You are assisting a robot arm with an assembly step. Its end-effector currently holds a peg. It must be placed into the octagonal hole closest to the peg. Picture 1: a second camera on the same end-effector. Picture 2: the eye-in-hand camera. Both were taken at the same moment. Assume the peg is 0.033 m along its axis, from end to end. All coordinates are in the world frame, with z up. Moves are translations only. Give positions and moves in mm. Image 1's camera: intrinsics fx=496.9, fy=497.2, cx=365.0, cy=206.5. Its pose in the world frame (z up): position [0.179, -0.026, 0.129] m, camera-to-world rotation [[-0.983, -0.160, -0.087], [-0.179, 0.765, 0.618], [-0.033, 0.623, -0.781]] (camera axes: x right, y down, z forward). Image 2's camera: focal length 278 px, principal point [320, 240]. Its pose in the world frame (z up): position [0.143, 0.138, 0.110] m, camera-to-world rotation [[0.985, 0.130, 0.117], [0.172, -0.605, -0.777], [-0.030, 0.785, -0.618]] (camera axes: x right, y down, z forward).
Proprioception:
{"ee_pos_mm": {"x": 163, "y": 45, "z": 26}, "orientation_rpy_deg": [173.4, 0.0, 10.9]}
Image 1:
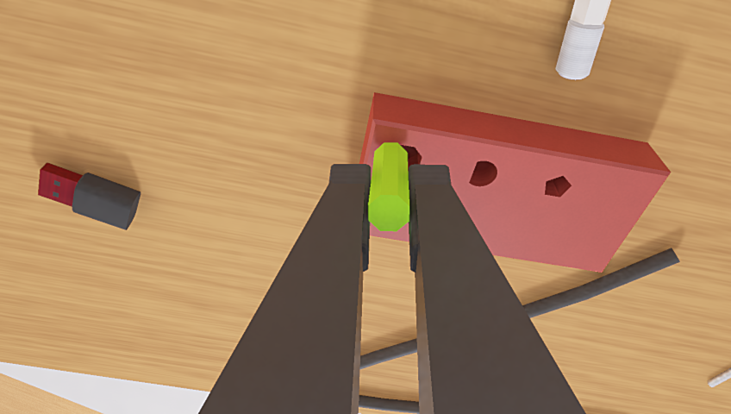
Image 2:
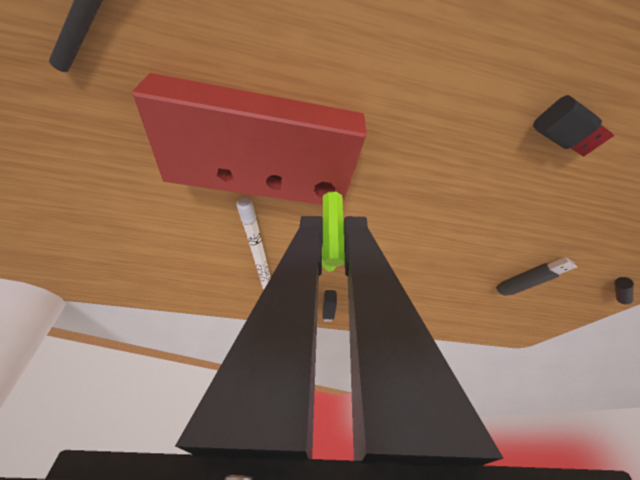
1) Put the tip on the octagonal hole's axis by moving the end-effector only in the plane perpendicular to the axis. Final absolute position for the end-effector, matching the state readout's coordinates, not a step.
{"x": 159, "y": 47, "z": 26}
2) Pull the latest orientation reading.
[173.4, 0.0, 10.9]
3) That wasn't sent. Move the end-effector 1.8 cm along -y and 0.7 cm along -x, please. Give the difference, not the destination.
{"x": -7, "y": -18, "z": 0}
